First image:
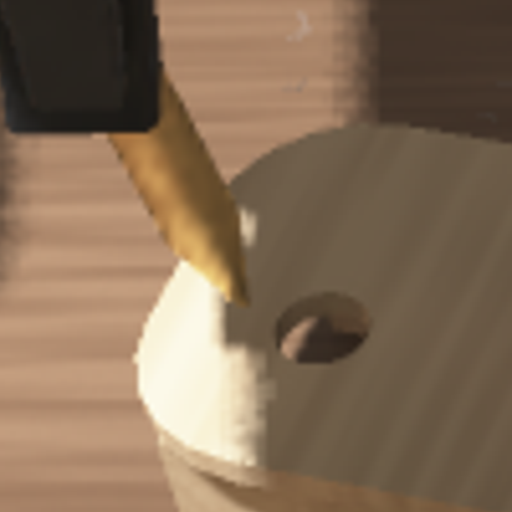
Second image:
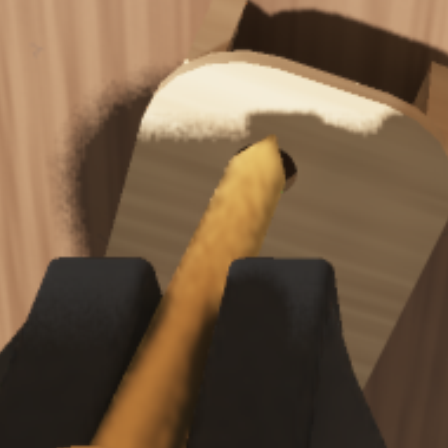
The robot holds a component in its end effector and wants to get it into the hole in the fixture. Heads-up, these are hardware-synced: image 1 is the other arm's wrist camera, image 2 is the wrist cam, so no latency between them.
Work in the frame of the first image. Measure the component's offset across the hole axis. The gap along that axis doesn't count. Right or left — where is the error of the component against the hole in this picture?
Left

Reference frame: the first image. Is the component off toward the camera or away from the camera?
away from the camera

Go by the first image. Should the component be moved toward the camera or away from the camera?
toward the camera

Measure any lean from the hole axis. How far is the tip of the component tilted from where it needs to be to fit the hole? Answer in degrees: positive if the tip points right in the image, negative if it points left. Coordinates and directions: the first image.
+9.0°

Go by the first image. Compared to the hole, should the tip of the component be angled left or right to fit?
Left.
